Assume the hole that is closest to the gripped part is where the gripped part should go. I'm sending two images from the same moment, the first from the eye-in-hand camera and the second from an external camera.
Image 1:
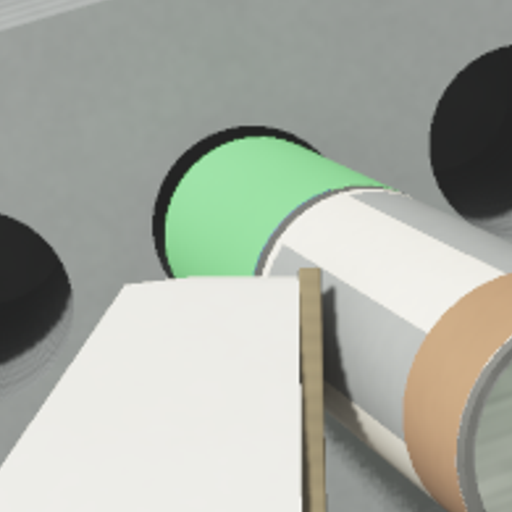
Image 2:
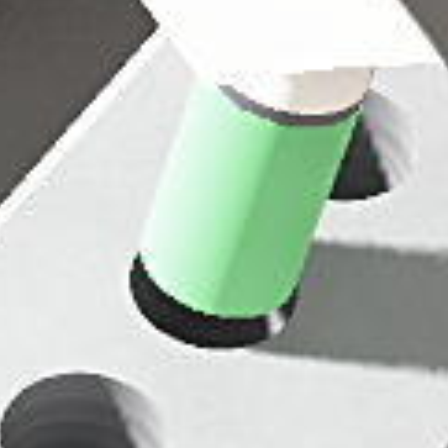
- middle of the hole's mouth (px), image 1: (251, 224)
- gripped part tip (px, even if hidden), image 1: (255, 230)
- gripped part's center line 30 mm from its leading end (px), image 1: (453, 354)
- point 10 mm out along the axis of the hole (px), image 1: (270, 255)
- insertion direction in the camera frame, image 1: [-0.11, -0.21, 0.97]
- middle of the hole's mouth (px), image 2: (213, 285)
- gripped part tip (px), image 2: (216, 266)
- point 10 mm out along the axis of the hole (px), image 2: (230, 187)
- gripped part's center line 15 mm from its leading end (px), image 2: (275, 100)
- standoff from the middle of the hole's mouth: 2.0 mm
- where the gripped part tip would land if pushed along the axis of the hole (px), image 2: (213, 285)
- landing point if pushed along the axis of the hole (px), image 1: (251, 224)
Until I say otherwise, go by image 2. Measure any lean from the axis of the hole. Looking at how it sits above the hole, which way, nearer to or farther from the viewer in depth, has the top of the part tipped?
Away from the viewer
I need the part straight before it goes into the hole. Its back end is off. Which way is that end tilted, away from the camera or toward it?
Away from the camera.
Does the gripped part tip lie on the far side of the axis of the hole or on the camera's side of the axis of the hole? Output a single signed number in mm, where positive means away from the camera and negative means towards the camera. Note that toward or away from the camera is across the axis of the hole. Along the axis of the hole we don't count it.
0.0
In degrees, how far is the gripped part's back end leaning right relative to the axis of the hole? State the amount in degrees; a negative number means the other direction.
7
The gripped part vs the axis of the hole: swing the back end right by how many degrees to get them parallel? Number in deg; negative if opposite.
-7
